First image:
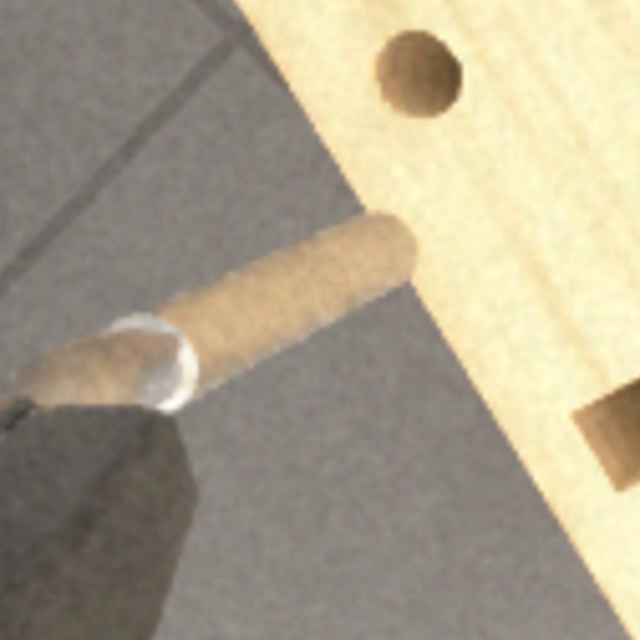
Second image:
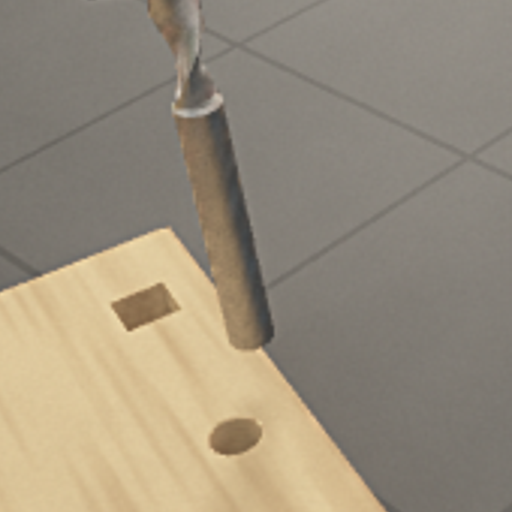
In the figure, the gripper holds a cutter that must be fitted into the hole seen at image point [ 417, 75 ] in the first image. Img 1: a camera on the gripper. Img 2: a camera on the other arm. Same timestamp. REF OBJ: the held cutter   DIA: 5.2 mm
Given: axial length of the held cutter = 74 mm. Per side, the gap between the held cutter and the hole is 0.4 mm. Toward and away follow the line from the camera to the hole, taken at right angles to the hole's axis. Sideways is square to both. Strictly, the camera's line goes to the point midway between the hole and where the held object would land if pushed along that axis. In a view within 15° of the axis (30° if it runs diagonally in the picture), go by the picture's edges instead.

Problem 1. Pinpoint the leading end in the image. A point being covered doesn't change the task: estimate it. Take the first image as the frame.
(383, 248)

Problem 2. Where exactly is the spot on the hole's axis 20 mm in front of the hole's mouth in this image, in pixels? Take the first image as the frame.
(300, 109)

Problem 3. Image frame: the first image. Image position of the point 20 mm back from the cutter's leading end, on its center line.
(255, 311)

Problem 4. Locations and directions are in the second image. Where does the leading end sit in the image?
(252, 339)

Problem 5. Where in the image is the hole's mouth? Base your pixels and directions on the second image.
(235, 435)

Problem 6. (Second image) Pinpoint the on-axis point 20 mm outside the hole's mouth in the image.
(198, 297)

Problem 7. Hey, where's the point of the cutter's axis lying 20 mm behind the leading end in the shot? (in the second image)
(220, 201)

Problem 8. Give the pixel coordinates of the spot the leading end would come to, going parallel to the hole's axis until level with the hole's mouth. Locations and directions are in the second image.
(259, 367)

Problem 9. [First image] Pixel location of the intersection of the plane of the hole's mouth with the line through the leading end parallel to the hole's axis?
(406, 236)

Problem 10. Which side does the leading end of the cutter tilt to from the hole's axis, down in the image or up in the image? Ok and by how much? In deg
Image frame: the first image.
down, 0.3°

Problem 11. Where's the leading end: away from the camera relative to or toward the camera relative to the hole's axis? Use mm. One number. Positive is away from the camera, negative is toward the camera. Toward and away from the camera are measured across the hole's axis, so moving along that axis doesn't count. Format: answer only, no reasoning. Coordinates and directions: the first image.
5.8

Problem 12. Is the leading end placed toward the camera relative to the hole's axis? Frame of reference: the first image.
no
